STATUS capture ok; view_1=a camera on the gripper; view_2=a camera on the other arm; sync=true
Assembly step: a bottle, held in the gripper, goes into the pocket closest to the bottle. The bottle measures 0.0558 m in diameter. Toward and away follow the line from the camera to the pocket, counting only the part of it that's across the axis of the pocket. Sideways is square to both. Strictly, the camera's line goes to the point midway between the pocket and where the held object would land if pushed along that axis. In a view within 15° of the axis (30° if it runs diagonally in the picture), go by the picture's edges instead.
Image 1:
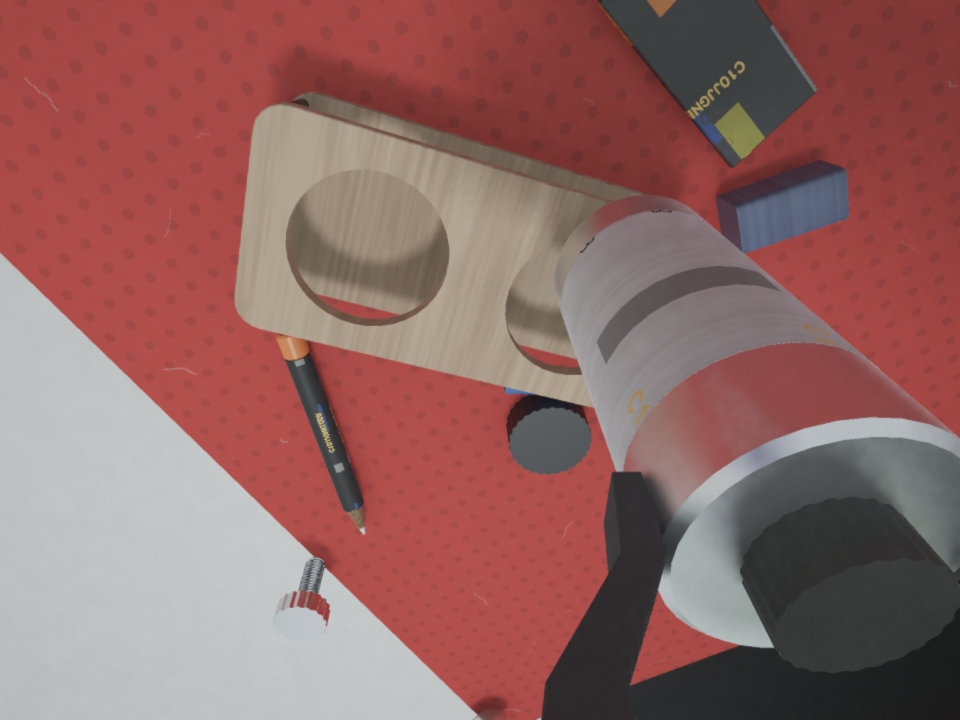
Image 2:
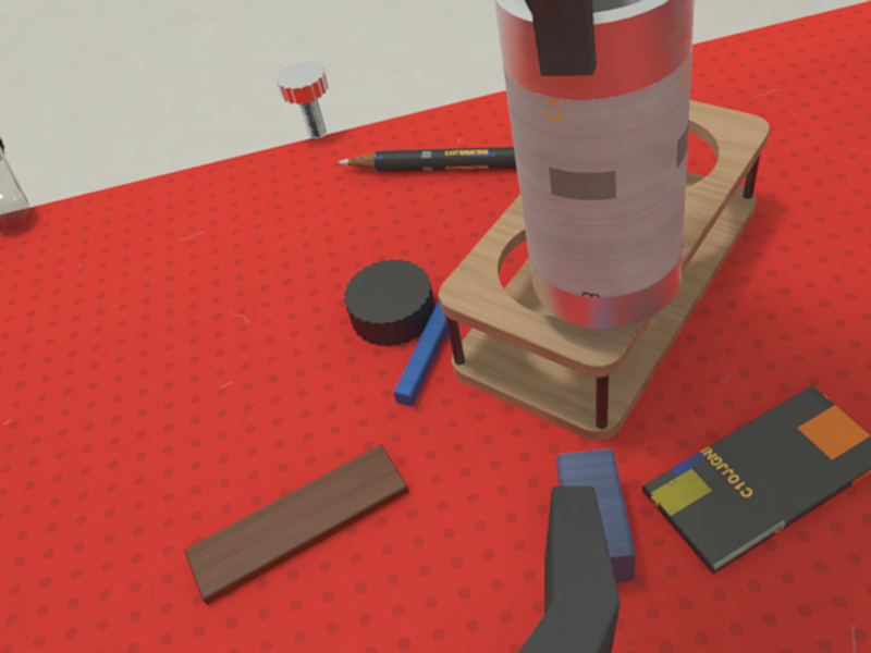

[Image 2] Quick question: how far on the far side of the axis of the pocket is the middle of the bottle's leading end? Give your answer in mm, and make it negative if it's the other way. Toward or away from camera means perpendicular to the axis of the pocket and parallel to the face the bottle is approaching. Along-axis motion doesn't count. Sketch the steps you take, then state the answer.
Image 2: leading end at (605, 277), pocket at (567, 264)
Image 1: leading end at (632, 273), pocket at (580, 309)
Let g be the gap along the axis, d the offset away from image 2's camera, and s the offset to the right in image 2
s ≈ 15.0 mm
In image 2 it looks -5.7 mm out along the axis: 0.71 g + 0.71 d - 0.02 s = -5.7
In image 1 it looks 21.6 mm across the axis (right is positive): -0.96 d + 0.27 s = 21.6
Solving: g = 10.7 mm, d = -18.3 mm
Final answer: -18.3

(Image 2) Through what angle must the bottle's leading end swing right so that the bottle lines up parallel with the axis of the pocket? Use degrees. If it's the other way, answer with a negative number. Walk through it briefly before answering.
Leading end at (605, 277)
50 mm back along its center line: (601, 174)
If it were straight, that would be at (607, 174)
The difference has a component of 6.4 px left
At about 3.0 px/mm, that's 6.4 / 3.0 = 2.1 mm
Its back end leans asin(2.1 / 50) = 2° that way, so its leading end points right
Final answer: -2

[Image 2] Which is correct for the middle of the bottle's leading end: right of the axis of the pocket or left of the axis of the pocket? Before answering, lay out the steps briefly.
Leading end at (605, 277), pocket at (567, 264)
Gap along the axis ≈ 10.5 mm
Pushed straight in, it lands at (605, 296)
Its miss has a component of 38.0 px right
Scale that way ≈ 2.53 px/mm
Offset = 38.0 / 2.53 = 15.0 mm
Final answer: Right

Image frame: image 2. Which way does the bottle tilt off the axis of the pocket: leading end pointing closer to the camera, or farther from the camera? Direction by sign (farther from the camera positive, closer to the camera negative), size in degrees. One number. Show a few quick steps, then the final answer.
If it were straight, the bottle would be seen about 44° from end-on
It's seen about 45° from end-on
Its back end leans 45 - 44 = 1° farther from the camera, so its leading end points closer to the camera
Final answer: -1

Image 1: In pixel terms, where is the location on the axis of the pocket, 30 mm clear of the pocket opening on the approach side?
(598, 346)

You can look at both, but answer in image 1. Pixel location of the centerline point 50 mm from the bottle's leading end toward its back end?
(680, 344)

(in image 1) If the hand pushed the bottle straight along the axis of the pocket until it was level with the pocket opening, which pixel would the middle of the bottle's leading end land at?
(625, 262)

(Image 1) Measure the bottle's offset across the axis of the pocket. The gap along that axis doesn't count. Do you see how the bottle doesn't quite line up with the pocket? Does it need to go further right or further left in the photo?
It needs to go further left.

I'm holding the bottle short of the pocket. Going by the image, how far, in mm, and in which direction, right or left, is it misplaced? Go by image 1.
22.5 mm, right
